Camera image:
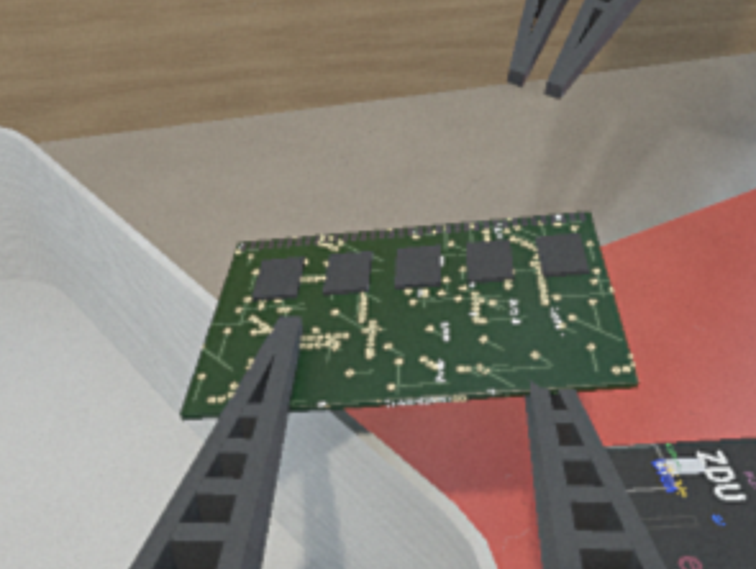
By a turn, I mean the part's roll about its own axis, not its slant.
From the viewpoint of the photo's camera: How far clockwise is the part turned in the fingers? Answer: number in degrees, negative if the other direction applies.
-7
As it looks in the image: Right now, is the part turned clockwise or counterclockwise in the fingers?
Counterclockwise
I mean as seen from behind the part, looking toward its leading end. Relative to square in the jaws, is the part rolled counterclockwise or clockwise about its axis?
Counterclockwise
